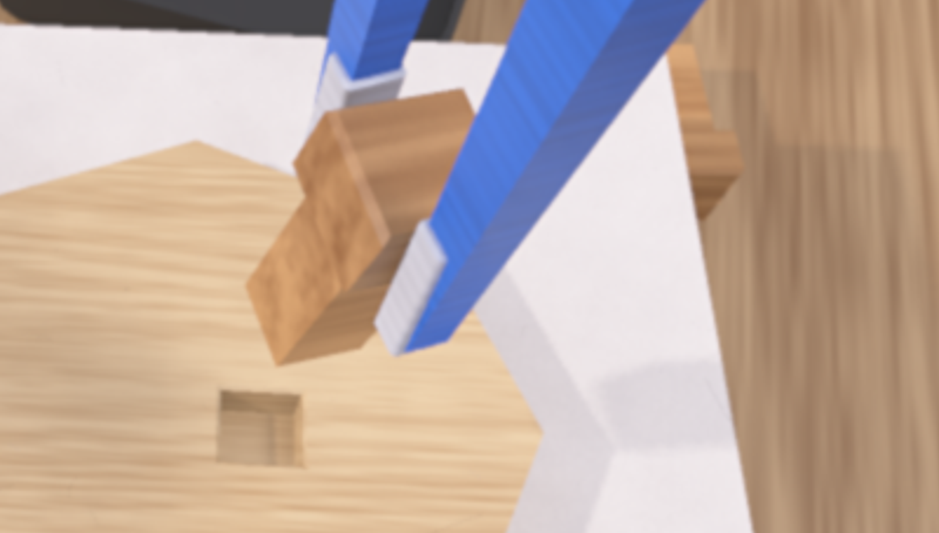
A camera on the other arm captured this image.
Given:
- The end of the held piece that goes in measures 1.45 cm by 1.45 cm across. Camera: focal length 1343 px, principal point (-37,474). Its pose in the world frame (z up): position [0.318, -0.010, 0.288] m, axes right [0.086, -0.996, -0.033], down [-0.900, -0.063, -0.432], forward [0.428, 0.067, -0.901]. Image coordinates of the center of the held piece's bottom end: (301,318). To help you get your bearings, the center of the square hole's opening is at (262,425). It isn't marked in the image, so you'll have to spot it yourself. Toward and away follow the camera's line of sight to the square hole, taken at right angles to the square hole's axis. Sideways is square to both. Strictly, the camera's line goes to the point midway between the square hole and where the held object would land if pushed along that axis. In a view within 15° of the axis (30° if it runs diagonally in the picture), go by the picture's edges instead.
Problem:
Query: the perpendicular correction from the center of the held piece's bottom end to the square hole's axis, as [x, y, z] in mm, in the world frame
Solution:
[0.0, 0.0, 0.0]
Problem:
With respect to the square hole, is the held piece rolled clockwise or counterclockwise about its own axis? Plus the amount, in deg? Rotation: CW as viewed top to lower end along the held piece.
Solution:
counterclockwise, 21°
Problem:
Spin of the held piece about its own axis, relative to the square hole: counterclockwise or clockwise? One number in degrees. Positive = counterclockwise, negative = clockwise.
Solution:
21
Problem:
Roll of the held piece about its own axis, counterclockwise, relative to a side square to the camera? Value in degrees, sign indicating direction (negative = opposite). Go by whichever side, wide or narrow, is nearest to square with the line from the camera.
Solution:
-35
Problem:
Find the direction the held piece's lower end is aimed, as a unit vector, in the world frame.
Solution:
[0.08, 0.17, -0.98]
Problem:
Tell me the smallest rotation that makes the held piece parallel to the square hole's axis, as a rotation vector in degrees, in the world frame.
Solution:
[-10, 4, 0]
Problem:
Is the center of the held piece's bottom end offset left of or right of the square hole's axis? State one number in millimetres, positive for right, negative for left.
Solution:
0.0
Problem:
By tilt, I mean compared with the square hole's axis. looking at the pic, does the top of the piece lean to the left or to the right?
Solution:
right
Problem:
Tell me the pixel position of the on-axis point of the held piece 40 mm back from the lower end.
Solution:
(414,178)
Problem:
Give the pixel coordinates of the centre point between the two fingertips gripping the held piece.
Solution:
(369,251)
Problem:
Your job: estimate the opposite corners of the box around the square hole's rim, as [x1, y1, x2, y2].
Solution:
[220, 387, 304, 465]
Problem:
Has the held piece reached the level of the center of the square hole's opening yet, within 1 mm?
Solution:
no
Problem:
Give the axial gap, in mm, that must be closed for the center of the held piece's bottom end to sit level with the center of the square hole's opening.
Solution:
36.3 mm
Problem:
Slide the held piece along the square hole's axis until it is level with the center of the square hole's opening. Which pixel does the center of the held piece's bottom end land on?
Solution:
(262,425)
